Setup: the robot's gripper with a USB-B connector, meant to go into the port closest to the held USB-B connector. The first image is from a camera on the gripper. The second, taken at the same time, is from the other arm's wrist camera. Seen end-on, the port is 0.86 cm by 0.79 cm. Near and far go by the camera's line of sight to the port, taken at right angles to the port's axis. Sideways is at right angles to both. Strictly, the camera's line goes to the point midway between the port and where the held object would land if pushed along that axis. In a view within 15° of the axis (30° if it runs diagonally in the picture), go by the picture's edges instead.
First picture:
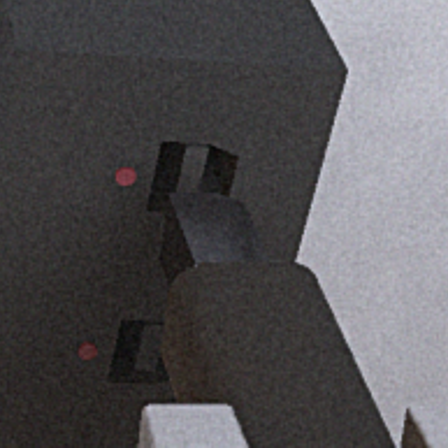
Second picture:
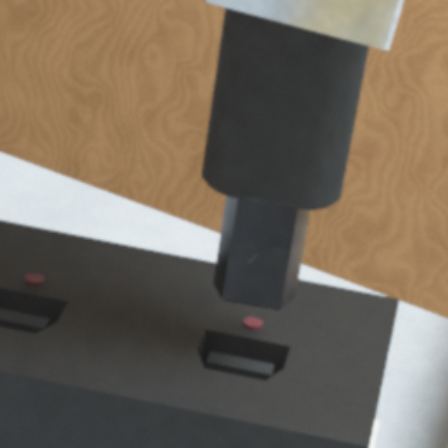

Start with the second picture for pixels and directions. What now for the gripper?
Twist the USB-B connector 4.1 degrees clockwise, as seen from its tail end. Move the USB-B connector 0.9 mm to the near side. Then guide it straight in.
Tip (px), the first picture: (201, 224)
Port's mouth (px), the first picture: (193, 178)
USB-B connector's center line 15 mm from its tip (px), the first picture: (247, 338)
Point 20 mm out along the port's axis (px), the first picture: (247, 324)
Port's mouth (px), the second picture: (241, 355)
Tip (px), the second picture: (254, 289)
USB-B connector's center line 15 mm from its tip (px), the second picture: (278, 146)
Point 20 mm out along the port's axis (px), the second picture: (271, 167)
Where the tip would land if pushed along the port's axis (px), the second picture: (244, 351)
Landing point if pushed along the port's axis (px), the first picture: (184, 177)
